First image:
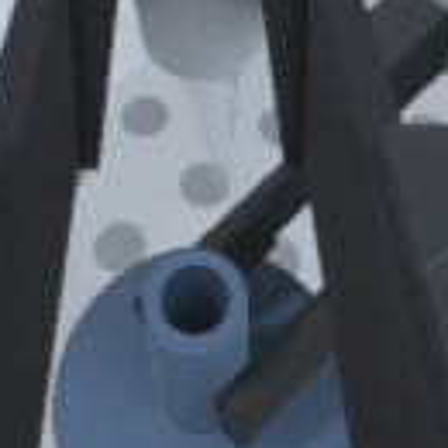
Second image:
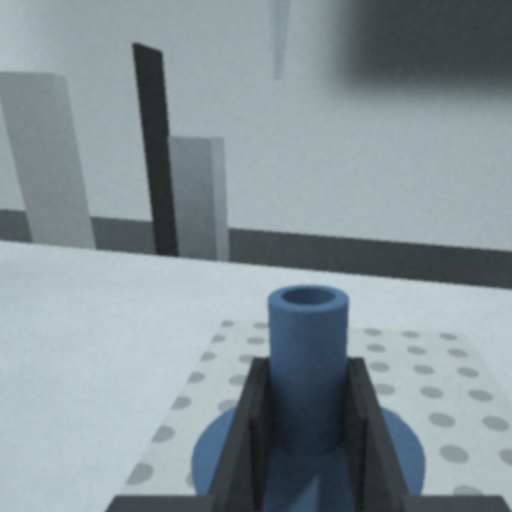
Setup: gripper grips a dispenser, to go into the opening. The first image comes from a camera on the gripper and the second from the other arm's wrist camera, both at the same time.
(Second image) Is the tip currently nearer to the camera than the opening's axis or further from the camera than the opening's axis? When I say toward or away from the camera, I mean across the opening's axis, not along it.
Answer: Nearer
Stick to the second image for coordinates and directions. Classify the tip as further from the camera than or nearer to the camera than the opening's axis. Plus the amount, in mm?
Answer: 3.0 mm nearer
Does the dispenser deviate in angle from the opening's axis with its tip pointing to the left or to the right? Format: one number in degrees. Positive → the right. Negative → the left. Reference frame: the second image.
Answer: -2
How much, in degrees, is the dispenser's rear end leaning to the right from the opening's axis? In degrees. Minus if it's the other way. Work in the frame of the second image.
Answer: 2
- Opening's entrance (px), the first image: (195, 298)
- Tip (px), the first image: (223, 186)
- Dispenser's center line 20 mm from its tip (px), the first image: (214, 110)
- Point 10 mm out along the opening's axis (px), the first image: (192, 272)
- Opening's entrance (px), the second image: (308, 296)
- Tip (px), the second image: (277, 78)
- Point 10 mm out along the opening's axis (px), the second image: (308, 251)
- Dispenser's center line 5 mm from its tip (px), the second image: (277, 45)
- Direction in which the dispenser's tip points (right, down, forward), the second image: [-0.03, 0.91, 0.41]
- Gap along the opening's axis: 41.2 mm
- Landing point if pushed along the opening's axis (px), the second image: (283, 300)
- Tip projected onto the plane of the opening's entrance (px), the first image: (229, 309)
